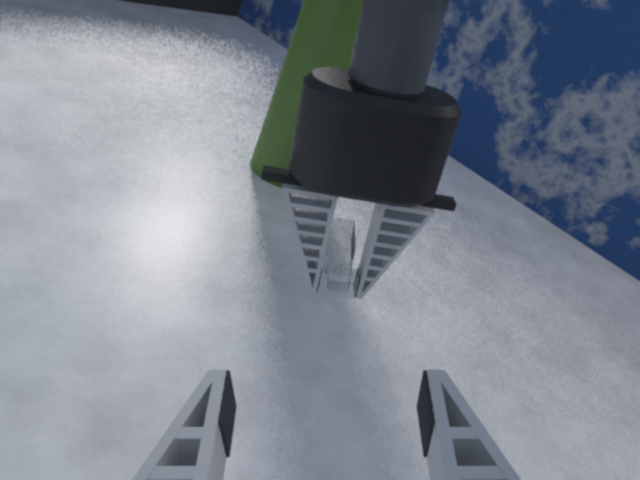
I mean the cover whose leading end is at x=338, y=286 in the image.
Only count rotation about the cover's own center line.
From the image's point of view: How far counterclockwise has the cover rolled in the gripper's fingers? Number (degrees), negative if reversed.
3.3
